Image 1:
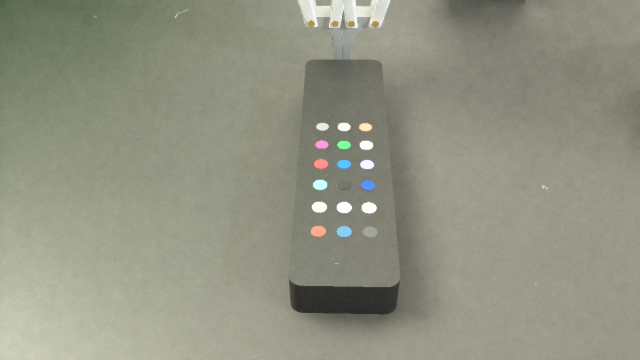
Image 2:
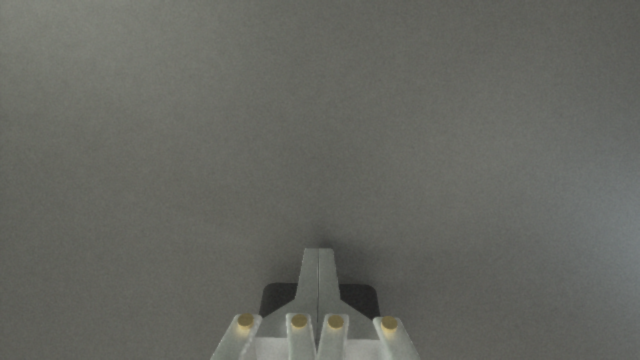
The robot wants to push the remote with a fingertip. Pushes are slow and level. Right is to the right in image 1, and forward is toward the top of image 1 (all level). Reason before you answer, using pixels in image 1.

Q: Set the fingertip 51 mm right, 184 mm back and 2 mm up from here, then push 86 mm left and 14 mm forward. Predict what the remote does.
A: Center of mass: (343, 163)
Path: (464, 270) to (277, 248)
Looking along the push, its line passes 65 mm left of the center of mass.
Pushing on the left turns it clockwise.
Answer: It slides, and turns clockwise by about 30° (seen from above).
